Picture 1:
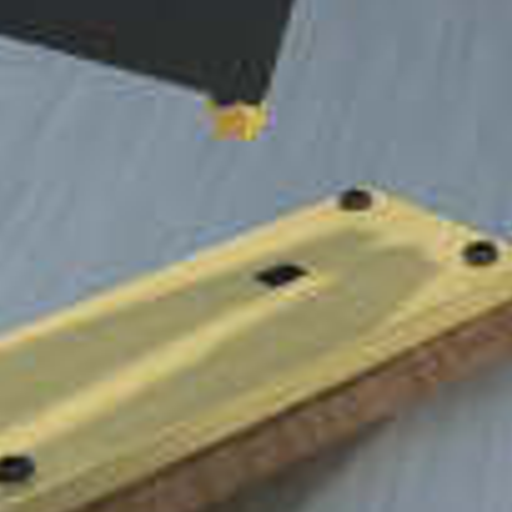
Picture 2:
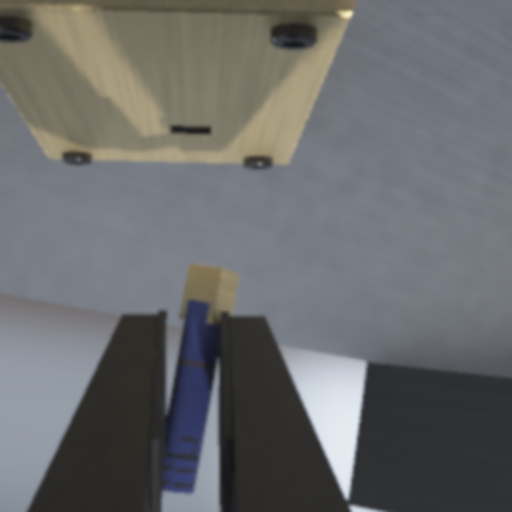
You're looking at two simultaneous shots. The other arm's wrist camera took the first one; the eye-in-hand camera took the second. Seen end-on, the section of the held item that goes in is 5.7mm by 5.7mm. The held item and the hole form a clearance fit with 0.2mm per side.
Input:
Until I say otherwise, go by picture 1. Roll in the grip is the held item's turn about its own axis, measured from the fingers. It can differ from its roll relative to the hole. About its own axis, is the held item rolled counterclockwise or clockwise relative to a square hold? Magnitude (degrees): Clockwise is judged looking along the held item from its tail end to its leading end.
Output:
28.7 degrees counterclockwise

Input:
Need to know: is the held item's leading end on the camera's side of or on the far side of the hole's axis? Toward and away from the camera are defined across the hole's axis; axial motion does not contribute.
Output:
far side

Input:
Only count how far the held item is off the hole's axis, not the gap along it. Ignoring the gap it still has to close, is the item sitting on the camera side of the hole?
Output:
No

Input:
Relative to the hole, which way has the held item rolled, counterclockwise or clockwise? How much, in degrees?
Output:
28.5 degrees counterclockwise

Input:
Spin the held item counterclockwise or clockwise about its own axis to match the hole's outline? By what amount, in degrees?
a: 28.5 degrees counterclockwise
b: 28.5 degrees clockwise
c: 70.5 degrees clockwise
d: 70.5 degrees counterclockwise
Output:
b

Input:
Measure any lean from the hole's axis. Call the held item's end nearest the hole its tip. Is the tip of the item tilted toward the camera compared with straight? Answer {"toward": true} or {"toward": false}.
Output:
{"toward": false}

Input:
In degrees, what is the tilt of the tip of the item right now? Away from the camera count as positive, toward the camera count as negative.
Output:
+7.8°

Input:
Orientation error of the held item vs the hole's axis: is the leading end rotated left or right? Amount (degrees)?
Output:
4.3 degrees left
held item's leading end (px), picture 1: [238, 128]
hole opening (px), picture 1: [280, 275]
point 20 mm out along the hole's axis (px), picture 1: [254, 140]
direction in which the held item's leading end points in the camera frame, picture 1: [0.00, 0.73, 0.69]
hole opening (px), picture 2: [190, 130]
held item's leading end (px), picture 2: [214, 268]
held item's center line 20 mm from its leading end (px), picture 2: [190, 400]
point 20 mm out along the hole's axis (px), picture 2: [187, 263]
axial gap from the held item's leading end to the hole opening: 20.7 mm
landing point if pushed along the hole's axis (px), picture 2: [217, 130]
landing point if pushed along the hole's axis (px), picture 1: [265, 267]

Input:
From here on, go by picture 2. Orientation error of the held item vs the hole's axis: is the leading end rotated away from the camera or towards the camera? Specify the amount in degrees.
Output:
0.1 degrees away
